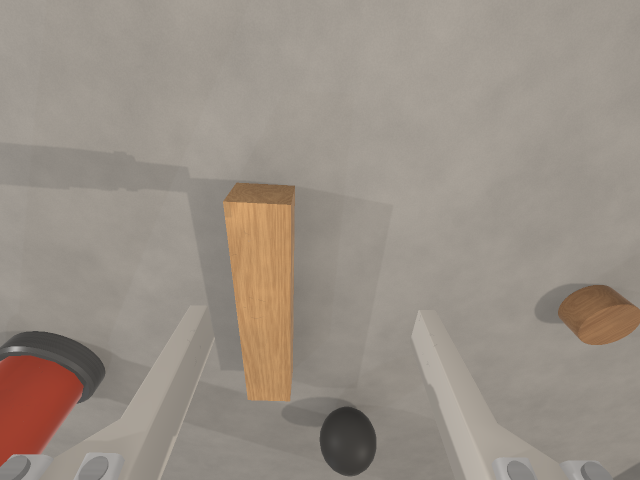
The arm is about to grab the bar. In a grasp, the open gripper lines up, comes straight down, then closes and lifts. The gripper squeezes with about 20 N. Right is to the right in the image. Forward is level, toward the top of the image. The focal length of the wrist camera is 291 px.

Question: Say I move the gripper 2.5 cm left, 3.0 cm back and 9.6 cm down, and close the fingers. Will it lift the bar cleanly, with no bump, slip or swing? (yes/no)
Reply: yes

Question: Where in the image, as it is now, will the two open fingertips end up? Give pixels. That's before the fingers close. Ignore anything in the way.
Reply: [227, 247] and [330, 250]

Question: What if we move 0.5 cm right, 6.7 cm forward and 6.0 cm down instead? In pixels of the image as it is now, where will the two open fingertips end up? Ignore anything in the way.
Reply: [239, 91] and [412, 96]

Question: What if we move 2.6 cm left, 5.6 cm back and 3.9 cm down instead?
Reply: [205, 342] and [331, 344]

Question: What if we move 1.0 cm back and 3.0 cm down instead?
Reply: [236, 287] and [391, 290]
